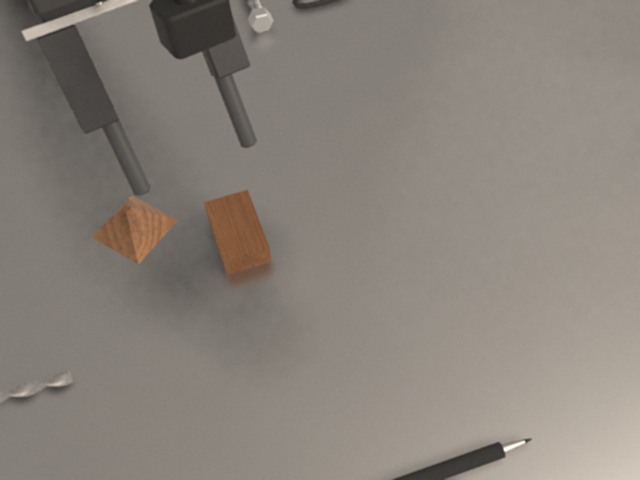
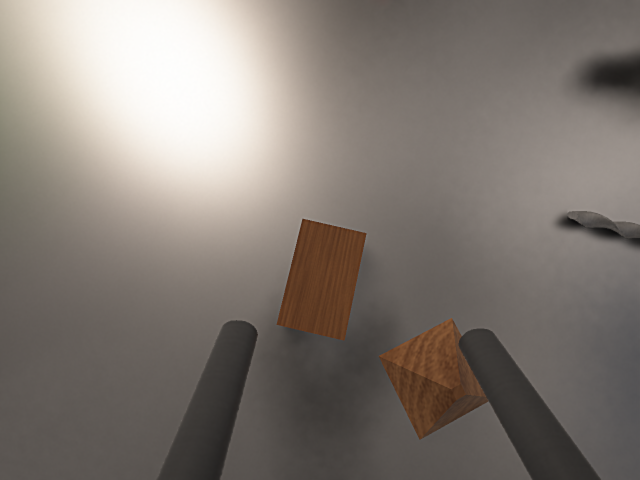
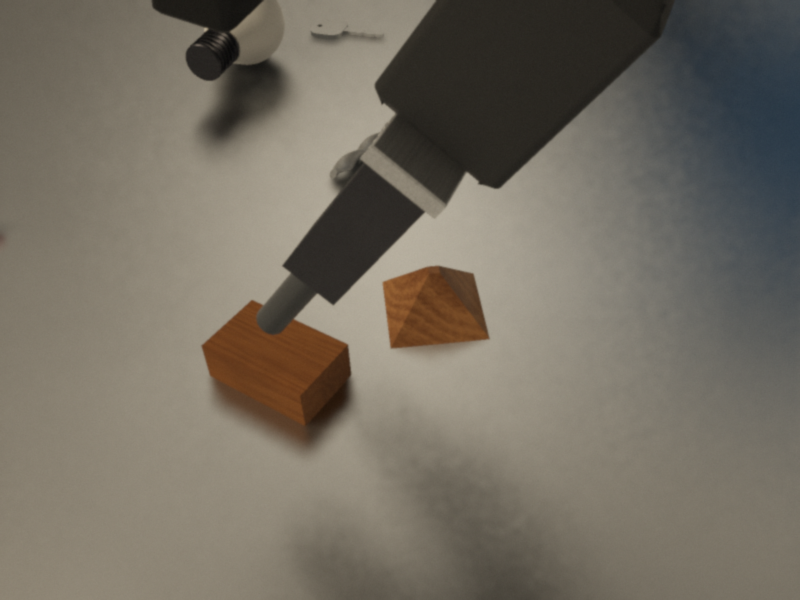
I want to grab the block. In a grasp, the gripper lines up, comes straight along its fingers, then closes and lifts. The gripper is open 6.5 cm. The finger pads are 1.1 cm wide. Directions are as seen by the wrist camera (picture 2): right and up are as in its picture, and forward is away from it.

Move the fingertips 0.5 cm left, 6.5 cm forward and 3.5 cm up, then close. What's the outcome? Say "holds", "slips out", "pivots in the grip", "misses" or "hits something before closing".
holds

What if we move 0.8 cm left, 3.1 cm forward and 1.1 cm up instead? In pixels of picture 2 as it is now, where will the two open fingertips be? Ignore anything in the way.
[254, 282] and [405, 288]

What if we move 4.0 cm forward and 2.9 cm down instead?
[276, 367] and [418, 372]
